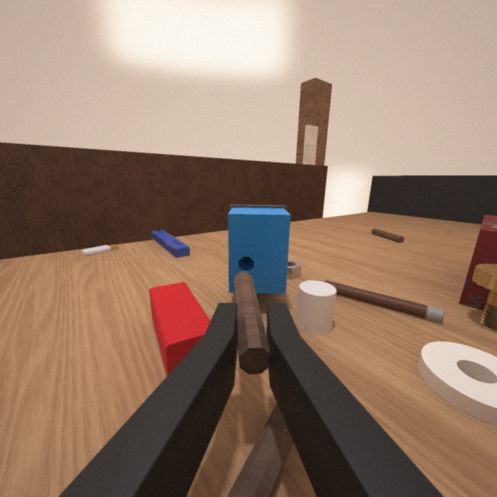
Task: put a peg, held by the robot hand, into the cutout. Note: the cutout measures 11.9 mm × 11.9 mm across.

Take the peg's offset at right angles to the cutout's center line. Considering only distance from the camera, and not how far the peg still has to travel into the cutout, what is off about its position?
It is too far from the camera
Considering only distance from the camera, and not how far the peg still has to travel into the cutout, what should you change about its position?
Move it closer to the camera
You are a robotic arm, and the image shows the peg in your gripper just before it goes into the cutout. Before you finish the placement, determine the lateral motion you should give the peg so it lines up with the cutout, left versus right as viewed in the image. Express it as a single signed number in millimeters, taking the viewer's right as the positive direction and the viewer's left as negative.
+1.3 mm
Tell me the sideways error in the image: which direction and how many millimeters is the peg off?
Left, 1.3 mm
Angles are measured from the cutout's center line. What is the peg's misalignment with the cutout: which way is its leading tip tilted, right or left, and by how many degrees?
Left, 6 degrees
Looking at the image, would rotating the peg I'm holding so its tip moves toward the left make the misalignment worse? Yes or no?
Yes
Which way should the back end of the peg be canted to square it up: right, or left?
It should be canted left.
